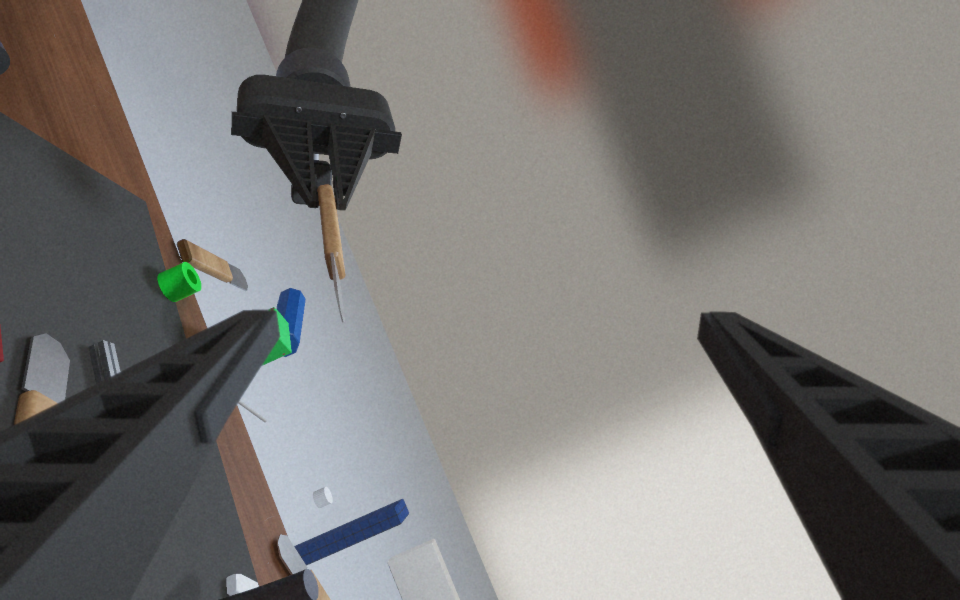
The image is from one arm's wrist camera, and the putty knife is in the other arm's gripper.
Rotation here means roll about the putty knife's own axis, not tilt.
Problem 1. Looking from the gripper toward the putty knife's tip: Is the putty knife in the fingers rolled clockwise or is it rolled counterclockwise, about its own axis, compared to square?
clockwise
